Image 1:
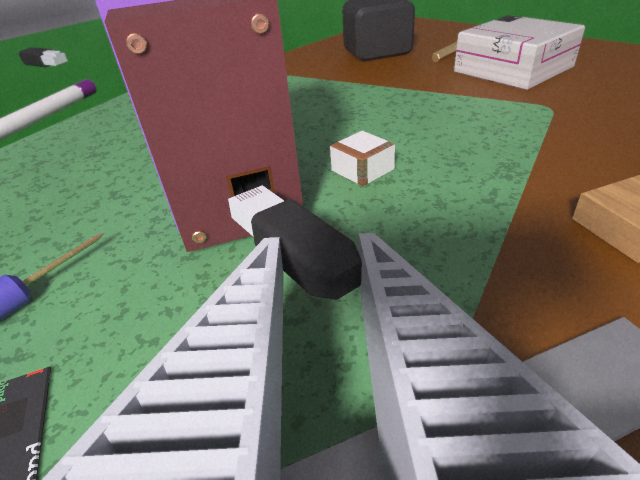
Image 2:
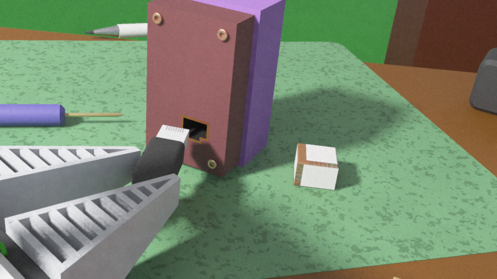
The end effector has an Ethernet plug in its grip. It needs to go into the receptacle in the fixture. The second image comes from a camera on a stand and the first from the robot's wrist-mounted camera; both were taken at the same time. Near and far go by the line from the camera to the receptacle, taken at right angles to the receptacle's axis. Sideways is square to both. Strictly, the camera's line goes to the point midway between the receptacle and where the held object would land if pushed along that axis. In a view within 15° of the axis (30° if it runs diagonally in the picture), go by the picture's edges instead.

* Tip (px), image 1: (246, 201)
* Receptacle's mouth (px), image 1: (251, 183)
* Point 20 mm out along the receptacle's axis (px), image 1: (264, 217)
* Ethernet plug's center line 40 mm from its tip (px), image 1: (330, 267)
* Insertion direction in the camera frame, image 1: [-0.32, -0.57, 0.76]
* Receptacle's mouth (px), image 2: (194, 128)
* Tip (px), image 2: (175, 133)
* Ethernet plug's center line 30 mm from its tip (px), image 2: (157, 169)
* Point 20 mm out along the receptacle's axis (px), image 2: (170, 146)
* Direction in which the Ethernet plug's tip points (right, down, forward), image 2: [0.11, -0.46, 0.88]
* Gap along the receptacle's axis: 10.7 mm
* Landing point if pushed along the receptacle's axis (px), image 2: (188, 124)
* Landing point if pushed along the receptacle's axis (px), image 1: (240, 184)

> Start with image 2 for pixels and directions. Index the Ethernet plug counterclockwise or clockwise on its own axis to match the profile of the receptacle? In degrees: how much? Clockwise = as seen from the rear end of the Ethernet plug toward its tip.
Counterclockwise, 2.8°

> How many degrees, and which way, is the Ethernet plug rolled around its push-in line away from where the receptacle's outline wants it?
2.8° clockwise.

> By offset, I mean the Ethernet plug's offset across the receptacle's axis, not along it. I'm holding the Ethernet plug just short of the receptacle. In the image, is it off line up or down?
up

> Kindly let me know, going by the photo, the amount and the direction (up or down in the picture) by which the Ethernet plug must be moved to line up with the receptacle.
Down, 2.9 mm

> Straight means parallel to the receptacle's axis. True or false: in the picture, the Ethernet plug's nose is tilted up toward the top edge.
True

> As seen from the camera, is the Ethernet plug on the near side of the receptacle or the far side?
far

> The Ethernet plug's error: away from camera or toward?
Away from the camera.

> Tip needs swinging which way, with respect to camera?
Toward the camera.

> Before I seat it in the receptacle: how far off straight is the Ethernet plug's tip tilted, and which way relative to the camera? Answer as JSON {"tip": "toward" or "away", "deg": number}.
{"tip": "away", "deg": 13.8}

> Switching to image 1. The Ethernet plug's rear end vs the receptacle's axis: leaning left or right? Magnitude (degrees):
Right, 19.4°

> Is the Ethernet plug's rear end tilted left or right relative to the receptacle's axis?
Right

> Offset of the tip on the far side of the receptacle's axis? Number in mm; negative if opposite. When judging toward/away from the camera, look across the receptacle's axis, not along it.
-1.2
